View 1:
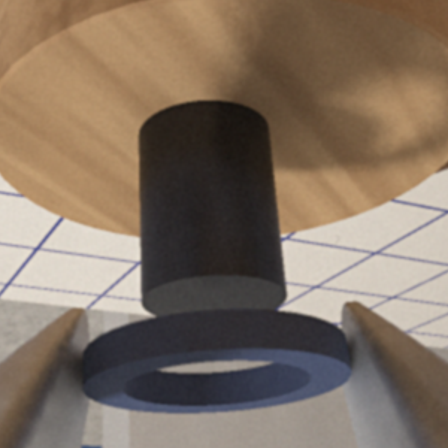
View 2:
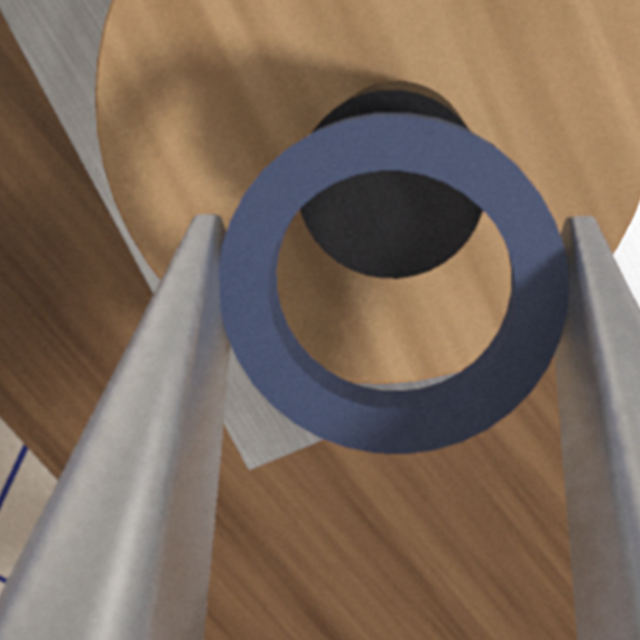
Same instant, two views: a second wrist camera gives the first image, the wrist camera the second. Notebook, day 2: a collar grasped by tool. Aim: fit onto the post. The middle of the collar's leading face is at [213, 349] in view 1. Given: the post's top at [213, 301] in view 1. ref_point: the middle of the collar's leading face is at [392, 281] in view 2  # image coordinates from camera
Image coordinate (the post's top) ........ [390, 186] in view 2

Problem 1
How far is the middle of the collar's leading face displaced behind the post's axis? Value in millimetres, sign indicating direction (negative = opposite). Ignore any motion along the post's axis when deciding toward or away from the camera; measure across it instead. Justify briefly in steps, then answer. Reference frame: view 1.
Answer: Leading end at [213, 349], post at [213, 301]
Gap along the axis ≈ 9.5 mm
Pushed straight on, it lands at [209, 281]
Its miss has a component of 19.5 px toward the viewer
Scale that way ≈ 2.3 px/mm
Offset = 19.5 / 2.3 = 8.5 mm
So: -8.5
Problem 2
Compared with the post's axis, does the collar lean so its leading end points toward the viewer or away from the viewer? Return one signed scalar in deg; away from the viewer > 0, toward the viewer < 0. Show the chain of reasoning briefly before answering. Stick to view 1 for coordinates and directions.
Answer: If it were straight, the collar would be seen about 75° from end-on
It's seen about 75° from end-on
Its back end leans 75 - 75 = 0°
So: 0
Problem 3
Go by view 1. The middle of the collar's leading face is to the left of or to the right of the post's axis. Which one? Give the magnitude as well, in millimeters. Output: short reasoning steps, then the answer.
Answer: Leading end at [213, 349], post at [213, 301]
Gap along the axis ≈ 9.5 mm
Pushed straight on, it lands at [209, 281]
Its miss has a component of 3.0 px to the left
Scale that way ≈ 6.96 px/mm
Offset = 3.0 / 6.96 = 0.4 mm
So: 0.4 mm left
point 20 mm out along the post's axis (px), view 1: [222, 442]
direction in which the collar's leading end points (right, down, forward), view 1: [-0.05, -0.87, 0.49]
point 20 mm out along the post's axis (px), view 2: [384, 221]
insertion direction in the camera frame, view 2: [0.08, -0.24, 0.97]
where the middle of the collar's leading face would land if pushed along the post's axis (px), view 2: [394, 259]
